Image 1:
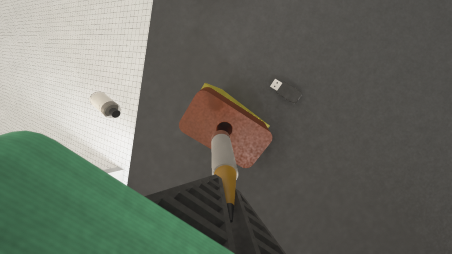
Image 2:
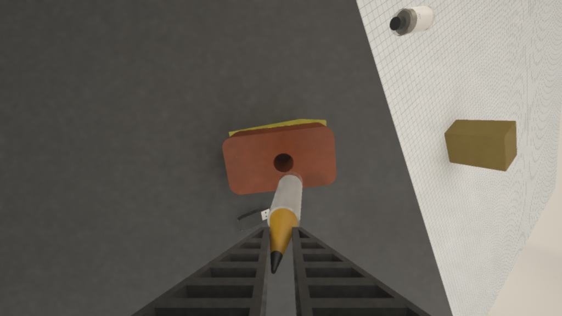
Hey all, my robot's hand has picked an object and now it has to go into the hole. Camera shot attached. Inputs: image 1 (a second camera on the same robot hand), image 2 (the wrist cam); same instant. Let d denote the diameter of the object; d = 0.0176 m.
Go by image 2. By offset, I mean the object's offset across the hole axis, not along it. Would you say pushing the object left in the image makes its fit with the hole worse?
No

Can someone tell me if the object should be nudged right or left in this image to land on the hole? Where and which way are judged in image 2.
It should be nudged left.

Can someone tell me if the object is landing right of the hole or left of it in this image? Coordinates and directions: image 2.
It's landing right of it.

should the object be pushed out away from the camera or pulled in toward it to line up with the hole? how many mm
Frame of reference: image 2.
pulled in toward the camera, 3.1 mm

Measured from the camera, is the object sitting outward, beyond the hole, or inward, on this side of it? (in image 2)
Outward

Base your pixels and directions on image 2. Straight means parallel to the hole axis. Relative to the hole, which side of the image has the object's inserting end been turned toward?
Right

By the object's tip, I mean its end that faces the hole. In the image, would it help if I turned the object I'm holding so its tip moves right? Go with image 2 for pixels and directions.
No

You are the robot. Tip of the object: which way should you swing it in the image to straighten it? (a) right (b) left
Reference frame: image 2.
b
